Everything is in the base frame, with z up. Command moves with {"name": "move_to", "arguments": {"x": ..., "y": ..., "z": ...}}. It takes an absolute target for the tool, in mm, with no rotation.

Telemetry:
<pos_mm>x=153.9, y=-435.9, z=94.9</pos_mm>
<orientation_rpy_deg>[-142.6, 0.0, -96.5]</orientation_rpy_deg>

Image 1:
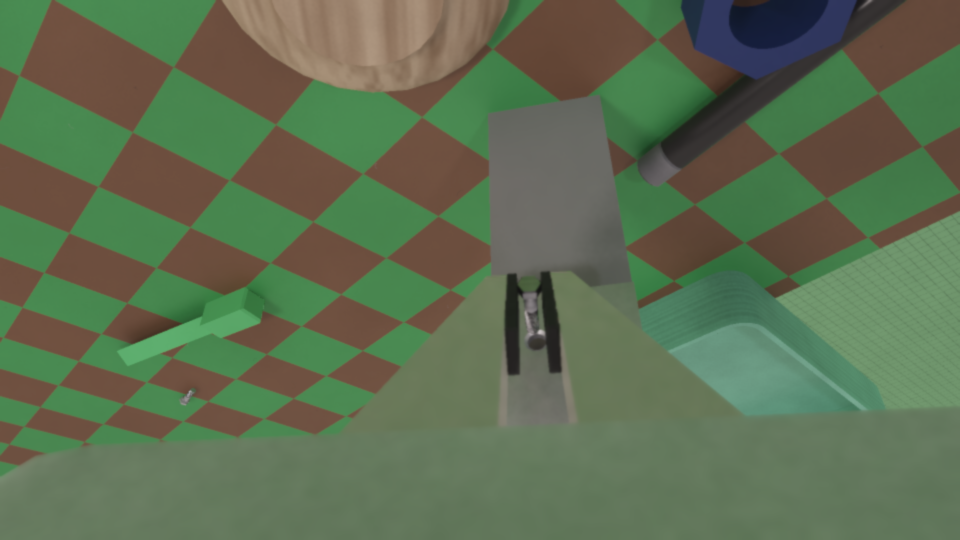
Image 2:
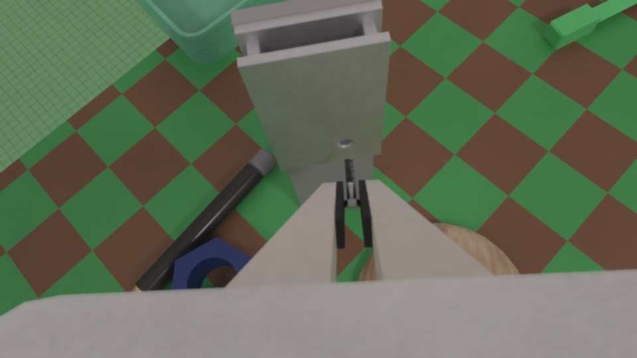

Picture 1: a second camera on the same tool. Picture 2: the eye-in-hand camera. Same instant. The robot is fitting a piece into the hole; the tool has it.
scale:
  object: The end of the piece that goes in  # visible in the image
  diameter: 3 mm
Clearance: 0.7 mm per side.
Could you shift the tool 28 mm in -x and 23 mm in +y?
{"name": "move_to", "arguments": {"x": 125.9, "y": -412.9, "z": 94.9}}
